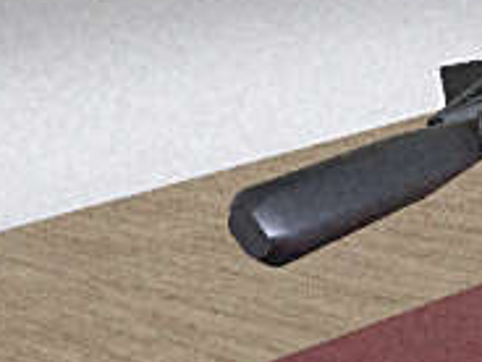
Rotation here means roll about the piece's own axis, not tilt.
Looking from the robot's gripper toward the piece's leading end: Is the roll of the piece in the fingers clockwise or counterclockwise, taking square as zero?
Clockwise

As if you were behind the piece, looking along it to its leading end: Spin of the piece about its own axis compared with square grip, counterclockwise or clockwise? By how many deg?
Clockwise, 30 deg

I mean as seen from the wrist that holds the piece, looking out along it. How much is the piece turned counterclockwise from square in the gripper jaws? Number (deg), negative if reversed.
-30
